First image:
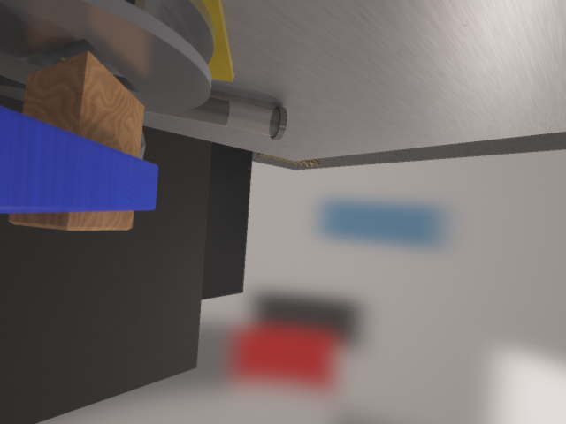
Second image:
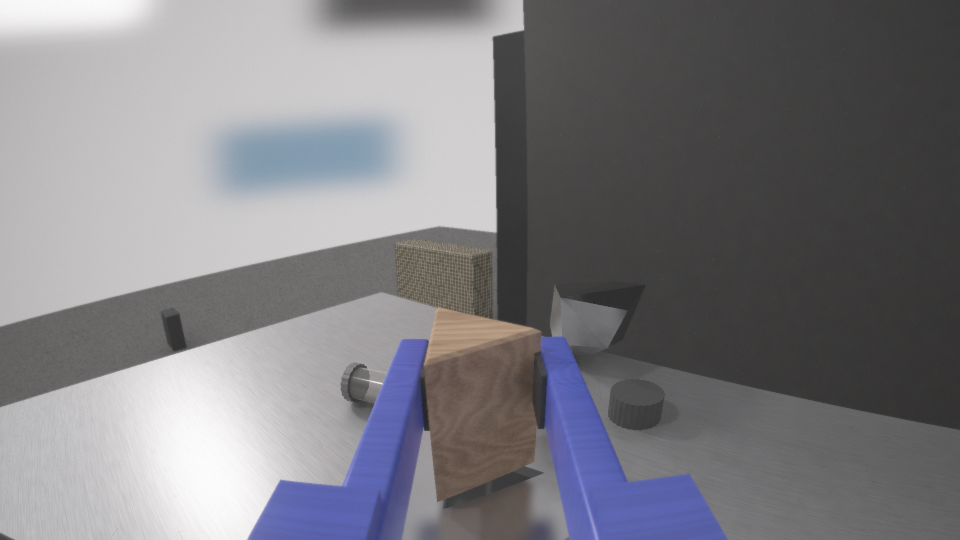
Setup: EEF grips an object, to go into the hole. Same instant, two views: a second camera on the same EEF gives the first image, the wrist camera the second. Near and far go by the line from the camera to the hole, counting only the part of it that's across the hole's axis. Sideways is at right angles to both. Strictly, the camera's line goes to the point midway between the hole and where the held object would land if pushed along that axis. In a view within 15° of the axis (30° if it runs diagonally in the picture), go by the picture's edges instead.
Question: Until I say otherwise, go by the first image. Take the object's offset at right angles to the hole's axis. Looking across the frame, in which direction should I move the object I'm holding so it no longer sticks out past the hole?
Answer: To the left.
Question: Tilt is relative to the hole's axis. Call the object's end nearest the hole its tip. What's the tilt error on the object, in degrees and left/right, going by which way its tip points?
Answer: 2° right
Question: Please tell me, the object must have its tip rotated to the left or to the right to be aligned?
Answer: To the left.
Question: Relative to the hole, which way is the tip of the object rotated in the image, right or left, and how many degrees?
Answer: Right, 2 degrees
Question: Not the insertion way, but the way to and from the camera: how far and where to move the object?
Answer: 2.4 mm farther from the camera
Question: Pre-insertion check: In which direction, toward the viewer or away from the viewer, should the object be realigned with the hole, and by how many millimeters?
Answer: Away from the viewer, 2.4 mm
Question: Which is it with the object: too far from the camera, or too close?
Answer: Too close to the camera, 2.4 mm.
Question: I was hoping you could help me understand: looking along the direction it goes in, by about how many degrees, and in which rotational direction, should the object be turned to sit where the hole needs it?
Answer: 3° clockwise
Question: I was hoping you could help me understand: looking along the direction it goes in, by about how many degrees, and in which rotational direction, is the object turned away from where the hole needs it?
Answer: 3° counterclockwise
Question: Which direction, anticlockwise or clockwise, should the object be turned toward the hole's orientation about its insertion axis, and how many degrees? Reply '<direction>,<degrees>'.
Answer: clockwise,3
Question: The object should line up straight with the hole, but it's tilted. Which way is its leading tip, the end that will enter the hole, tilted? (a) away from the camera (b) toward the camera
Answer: a
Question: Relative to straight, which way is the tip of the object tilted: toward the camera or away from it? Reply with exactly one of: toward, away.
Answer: away
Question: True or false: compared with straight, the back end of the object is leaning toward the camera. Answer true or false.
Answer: true
